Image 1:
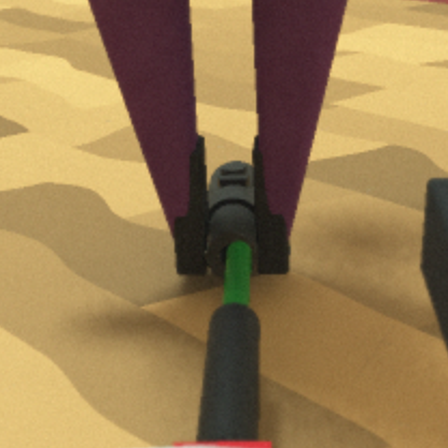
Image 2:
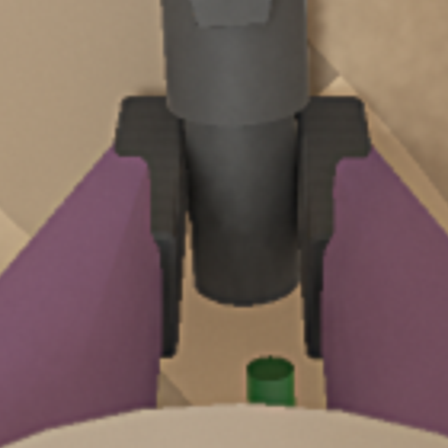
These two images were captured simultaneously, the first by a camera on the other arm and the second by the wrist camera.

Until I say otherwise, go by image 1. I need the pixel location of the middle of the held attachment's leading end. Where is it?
[231, 256]
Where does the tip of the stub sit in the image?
[239, 252]
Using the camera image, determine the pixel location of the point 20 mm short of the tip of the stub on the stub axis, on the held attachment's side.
[241, 224]
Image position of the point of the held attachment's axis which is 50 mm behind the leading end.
[236, 193]
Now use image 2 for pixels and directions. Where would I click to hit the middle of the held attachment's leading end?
[247, 282]
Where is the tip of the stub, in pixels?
[269, 368]
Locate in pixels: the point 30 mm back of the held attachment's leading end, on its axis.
[234, 23]
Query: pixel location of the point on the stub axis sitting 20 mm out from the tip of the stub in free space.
[262, 201]
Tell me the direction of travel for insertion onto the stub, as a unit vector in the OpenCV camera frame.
[0.05, 0.95, 0.31]
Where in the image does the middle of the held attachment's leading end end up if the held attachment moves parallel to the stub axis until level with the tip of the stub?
[250, 350]
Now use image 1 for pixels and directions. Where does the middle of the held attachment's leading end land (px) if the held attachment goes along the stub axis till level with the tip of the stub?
[230, 269]
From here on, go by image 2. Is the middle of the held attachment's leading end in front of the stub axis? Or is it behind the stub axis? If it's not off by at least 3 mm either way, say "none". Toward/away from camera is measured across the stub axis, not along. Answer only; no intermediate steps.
behind
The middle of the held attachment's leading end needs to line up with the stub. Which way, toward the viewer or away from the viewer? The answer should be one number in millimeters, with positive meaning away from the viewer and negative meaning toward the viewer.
-3.9
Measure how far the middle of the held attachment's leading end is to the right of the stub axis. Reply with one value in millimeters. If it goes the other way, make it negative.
-2.1
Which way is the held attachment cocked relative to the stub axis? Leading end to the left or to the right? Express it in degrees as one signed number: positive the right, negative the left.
0
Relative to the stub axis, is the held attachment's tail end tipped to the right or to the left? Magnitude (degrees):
0°
